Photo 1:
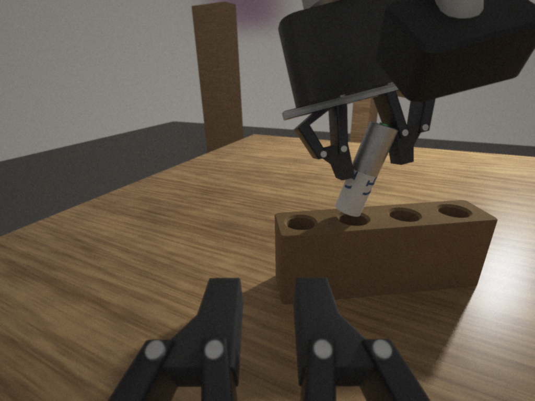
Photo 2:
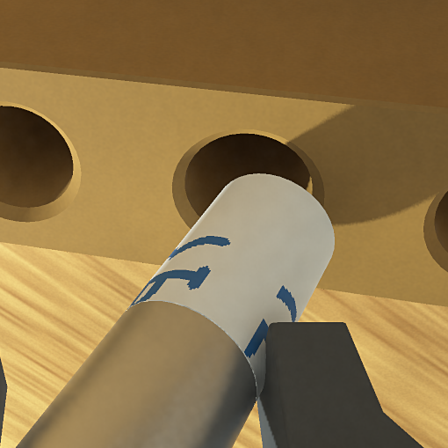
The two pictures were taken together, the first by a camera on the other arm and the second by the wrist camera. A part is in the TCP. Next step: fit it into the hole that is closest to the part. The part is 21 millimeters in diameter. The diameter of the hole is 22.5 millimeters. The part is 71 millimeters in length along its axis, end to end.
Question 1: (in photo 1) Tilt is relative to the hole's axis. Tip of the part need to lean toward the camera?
No

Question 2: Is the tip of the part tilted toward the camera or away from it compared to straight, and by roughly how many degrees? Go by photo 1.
Toward the camera, 7°

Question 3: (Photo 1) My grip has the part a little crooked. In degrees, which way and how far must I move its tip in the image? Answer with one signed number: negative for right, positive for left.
-17°

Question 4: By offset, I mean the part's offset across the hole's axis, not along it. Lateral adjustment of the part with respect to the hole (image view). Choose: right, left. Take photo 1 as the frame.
Right

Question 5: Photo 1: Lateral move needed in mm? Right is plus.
5.2 mm
